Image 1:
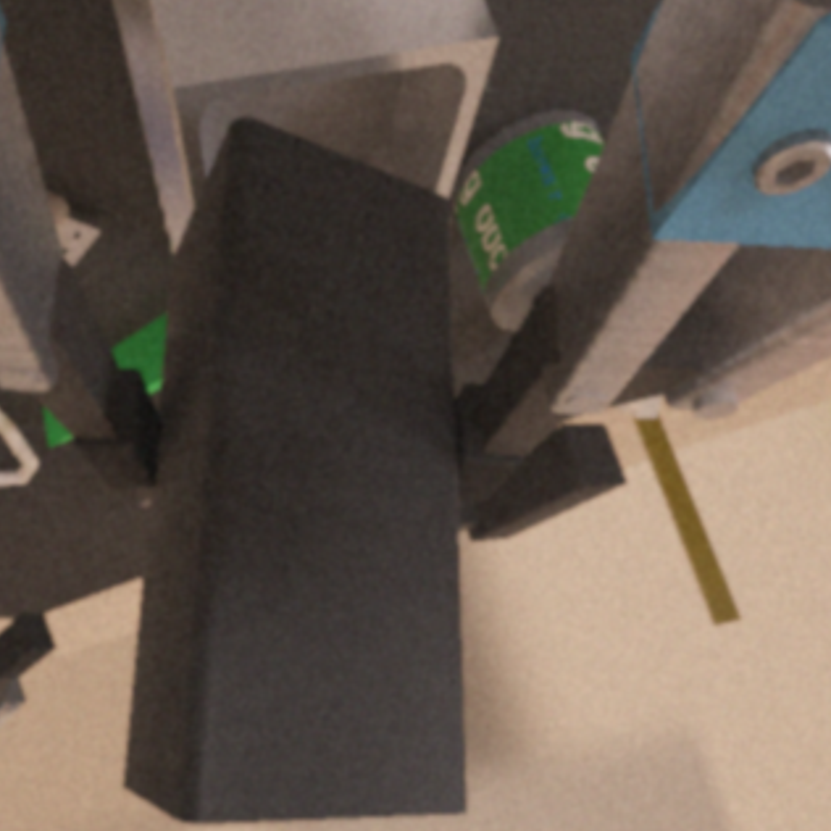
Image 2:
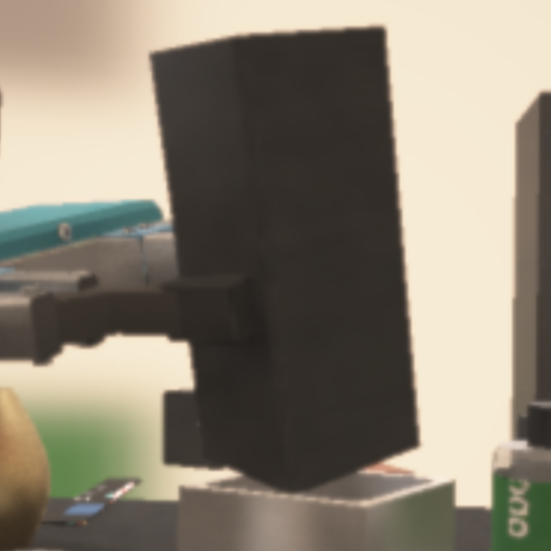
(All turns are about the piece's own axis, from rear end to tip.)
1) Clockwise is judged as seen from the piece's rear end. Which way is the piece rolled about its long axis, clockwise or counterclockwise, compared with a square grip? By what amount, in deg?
23.1° clockwise
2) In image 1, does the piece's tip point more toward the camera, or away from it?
away
